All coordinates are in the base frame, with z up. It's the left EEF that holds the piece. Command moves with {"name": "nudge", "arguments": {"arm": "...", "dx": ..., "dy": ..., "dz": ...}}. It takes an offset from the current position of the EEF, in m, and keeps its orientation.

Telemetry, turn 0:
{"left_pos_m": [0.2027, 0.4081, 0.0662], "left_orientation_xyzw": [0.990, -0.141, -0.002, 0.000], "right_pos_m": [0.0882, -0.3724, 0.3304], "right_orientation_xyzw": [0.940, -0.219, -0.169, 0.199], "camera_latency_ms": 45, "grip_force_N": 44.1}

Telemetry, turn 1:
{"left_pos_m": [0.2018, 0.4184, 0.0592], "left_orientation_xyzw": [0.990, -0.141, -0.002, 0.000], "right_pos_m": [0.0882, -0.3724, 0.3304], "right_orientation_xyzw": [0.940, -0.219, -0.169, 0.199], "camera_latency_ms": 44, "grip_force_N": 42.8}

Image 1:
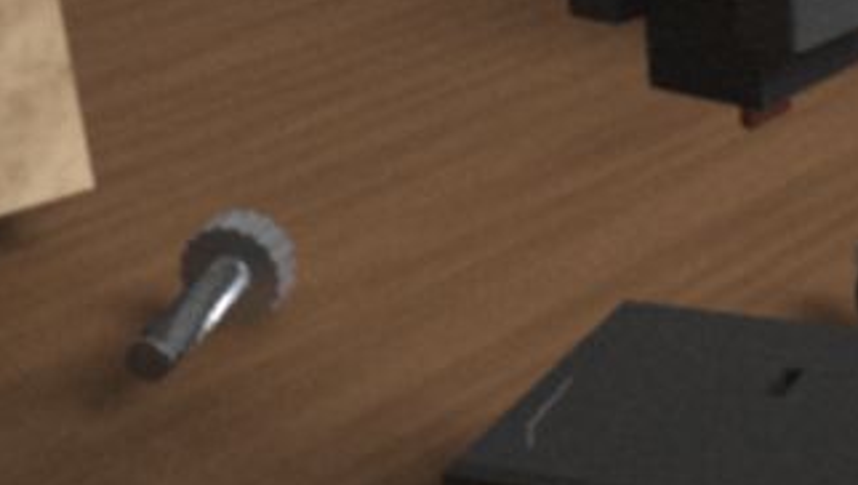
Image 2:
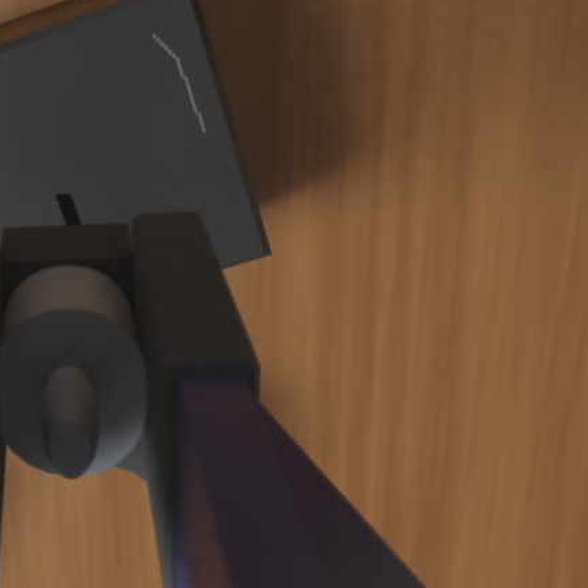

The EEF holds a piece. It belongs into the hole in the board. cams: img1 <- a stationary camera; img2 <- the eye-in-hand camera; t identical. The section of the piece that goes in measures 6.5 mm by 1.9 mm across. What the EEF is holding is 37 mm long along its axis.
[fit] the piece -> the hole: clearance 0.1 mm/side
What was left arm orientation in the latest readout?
[0.990, -0.141, -0.002, 0.000]
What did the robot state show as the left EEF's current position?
[0.2018, 0.4184, 0.0592]
